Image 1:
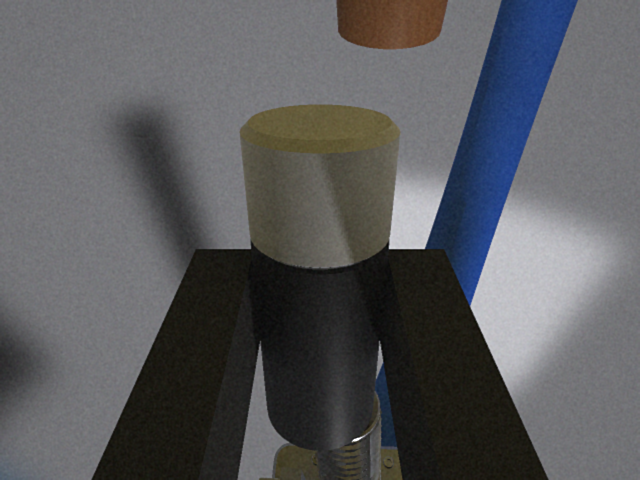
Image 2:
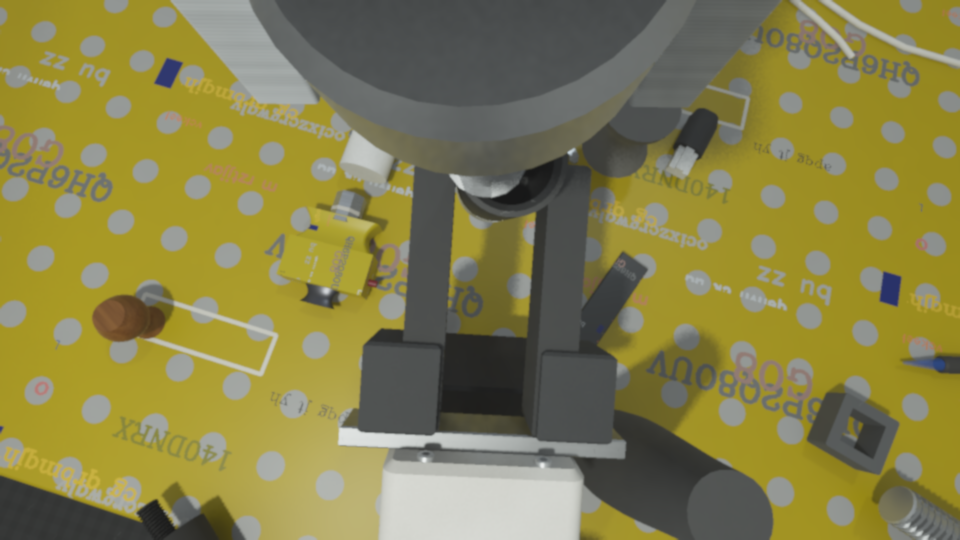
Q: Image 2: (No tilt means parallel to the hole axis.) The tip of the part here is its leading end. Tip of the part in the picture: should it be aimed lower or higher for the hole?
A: higher
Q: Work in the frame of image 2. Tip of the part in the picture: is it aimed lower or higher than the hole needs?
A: lower
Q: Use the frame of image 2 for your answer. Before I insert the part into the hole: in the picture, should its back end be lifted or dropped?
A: Dropped
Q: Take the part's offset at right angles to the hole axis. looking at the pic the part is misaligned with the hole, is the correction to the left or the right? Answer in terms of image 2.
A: to the right
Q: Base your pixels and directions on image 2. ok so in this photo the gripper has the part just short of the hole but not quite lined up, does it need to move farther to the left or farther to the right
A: farther to the right
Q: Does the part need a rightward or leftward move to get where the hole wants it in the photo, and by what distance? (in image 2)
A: Rightward, 6.3 mm
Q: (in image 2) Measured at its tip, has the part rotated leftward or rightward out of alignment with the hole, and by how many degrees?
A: Rightward, 4°
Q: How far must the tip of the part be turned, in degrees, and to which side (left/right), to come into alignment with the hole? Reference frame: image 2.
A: 4 degrees, left
